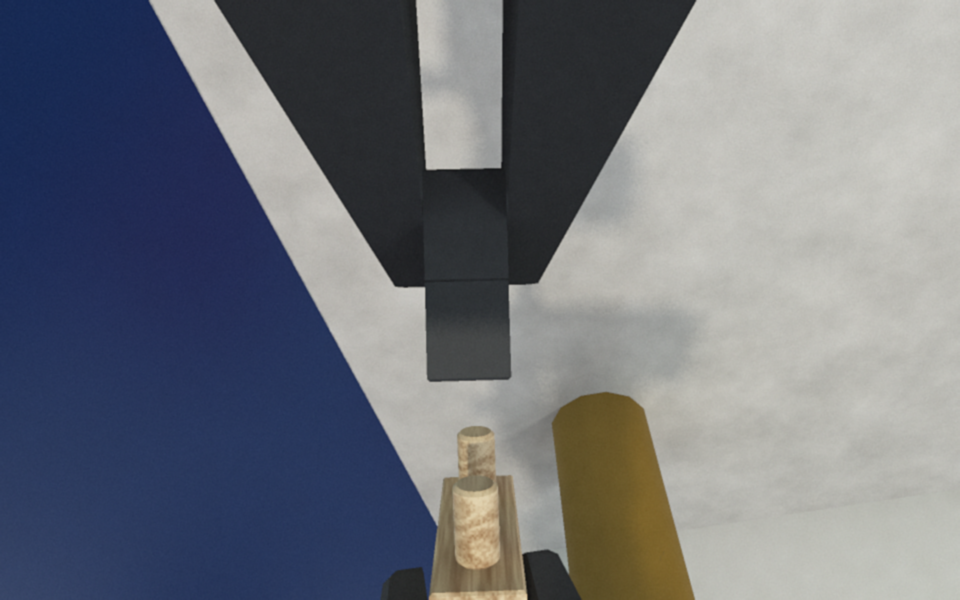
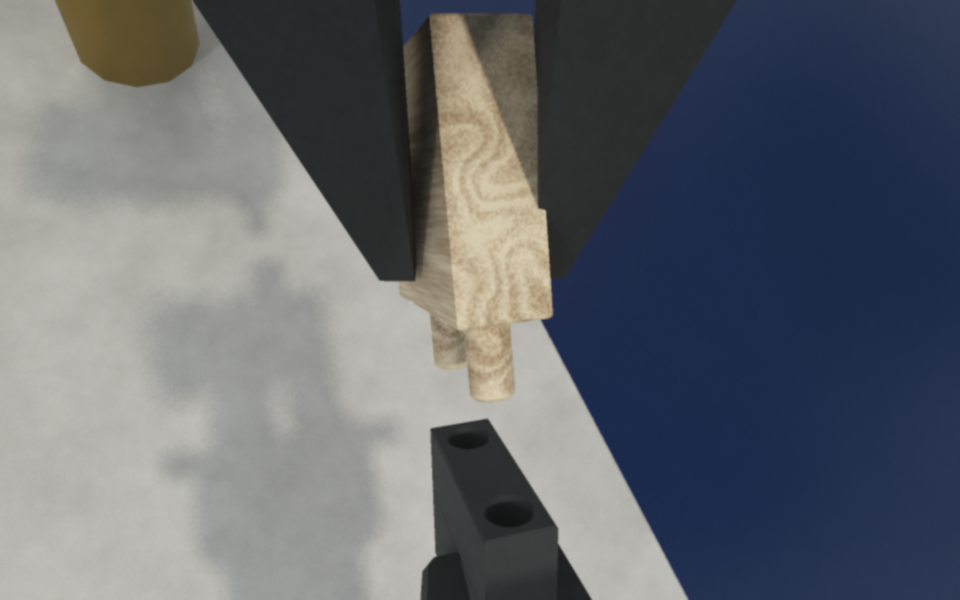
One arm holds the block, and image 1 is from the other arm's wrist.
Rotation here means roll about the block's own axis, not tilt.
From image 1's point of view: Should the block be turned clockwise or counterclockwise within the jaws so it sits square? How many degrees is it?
counterclockwise, 17°
